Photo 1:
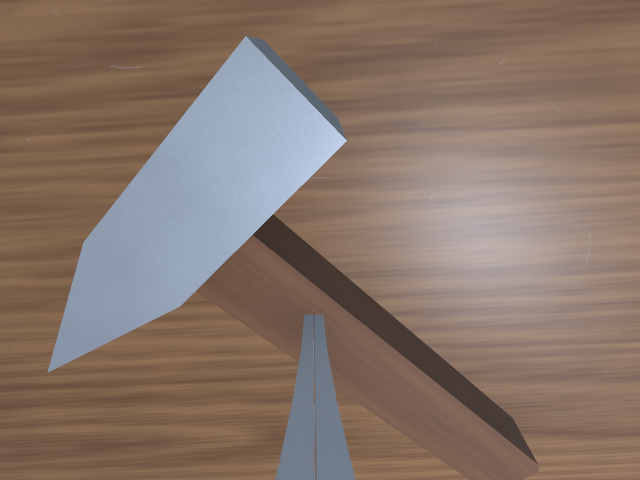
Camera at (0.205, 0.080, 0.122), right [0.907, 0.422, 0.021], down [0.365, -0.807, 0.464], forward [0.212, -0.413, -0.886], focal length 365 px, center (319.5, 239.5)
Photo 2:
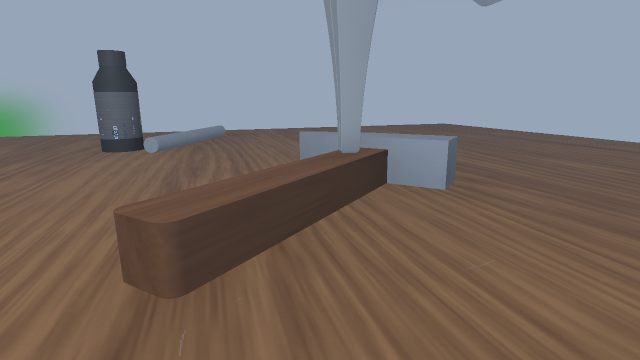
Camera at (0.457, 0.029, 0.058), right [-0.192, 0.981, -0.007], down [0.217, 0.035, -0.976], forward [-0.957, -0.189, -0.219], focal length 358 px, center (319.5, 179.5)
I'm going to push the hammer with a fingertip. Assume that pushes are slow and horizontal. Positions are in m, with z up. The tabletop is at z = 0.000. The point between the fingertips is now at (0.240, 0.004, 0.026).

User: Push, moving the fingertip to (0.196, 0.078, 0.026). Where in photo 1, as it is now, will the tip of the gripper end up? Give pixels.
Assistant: (271, 38)

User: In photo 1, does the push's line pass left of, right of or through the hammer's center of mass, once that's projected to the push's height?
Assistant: Right of it

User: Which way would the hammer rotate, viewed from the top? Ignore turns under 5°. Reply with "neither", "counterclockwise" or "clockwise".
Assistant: counterclockwise

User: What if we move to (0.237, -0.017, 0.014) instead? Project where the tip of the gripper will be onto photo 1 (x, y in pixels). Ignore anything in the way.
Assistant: (285, 341)

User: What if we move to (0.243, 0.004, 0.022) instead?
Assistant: (321, 320)

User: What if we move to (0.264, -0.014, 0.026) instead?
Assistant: (351, 379)
